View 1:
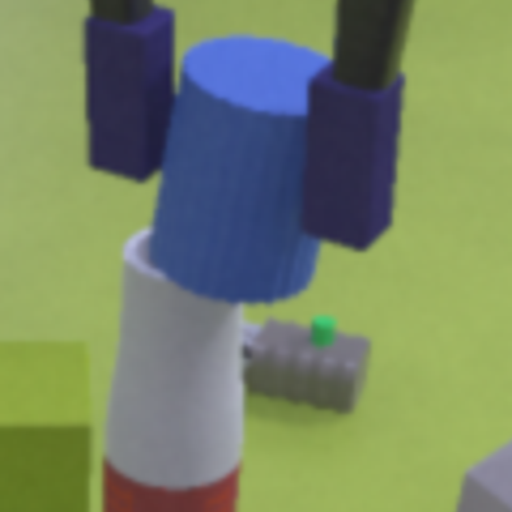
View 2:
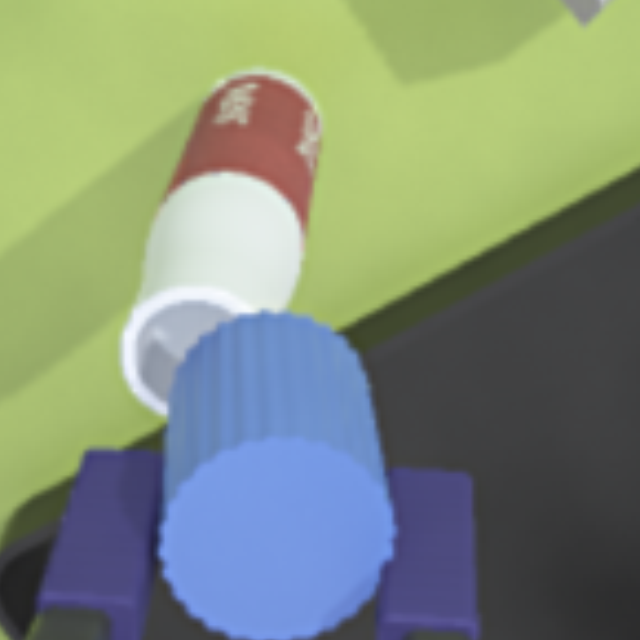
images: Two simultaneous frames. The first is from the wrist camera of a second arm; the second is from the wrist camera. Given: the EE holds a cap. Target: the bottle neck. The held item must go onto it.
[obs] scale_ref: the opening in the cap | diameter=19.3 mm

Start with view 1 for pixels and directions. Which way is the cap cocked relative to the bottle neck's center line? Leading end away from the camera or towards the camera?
away
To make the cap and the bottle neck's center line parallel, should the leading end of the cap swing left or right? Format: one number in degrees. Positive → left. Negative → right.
-6
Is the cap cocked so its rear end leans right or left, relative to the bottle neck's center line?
right
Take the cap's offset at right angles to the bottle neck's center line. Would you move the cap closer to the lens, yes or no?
No
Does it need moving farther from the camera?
Yes.
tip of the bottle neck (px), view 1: [186, 251]
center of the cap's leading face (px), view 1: [231, 258]
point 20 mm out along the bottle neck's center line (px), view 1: [195, 129]
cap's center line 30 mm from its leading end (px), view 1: [271, 75]
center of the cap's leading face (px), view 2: [269, 400]
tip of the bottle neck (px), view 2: [195, 356]
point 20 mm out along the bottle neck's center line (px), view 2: [172, 439]
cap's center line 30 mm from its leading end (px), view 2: [278, 541]
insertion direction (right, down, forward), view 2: [-0.01, -0.27, 0.96]
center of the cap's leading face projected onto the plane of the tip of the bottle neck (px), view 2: [271, 388]
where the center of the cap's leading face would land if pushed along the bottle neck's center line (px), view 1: [229, 278]
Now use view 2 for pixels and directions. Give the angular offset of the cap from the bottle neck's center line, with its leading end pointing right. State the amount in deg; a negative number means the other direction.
-6
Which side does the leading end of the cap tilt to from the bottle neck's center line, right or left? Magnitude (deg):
left, 6 degrees
